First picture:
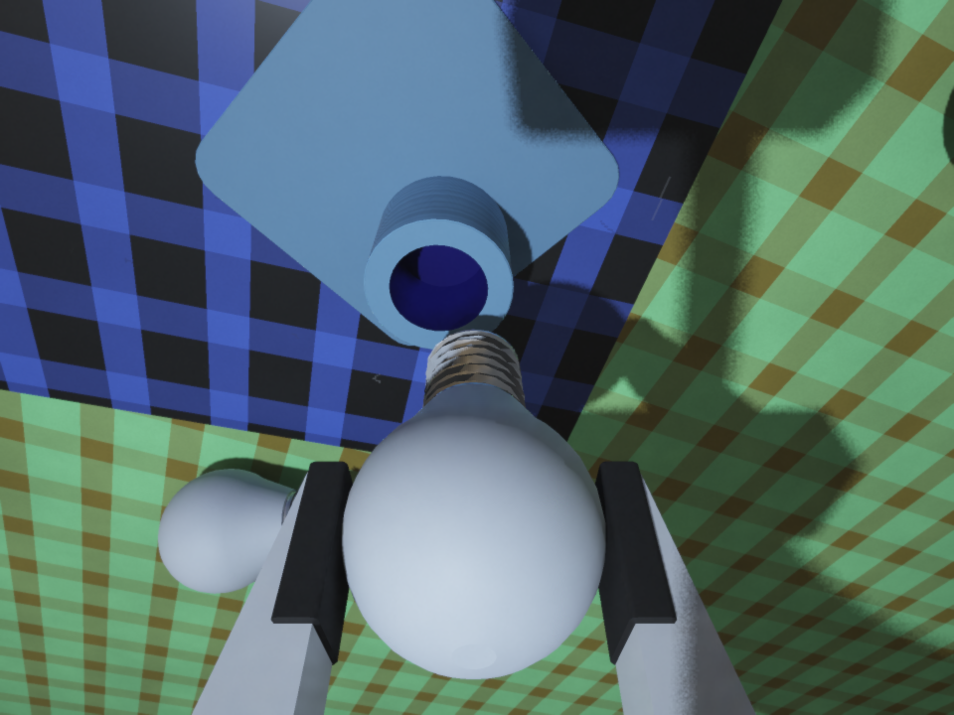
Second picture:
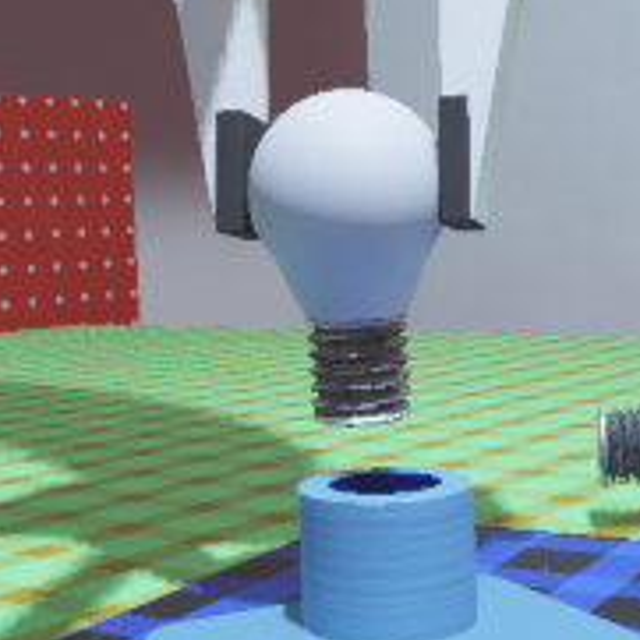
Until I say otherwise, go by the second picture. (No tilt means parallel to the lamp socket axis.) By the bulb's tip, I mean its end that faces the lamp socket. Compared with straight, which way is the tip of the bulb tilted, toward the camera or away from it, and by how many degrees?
Away from the camera, 3.8°

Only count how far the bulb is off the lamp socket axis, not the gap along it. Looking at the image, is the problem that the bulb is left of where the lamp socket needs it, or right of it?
It's left of it.

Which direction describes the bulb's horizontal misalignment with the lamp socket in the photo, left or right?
Left

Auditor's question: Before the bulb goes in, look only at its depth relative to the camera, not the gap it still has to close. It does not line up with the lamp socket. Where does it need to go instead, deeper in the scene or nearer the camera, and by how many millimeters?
Nearer the camera, 19 mm

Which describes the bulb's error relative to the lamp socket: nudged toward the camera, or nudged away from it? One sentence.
It's nudged away from the camera.
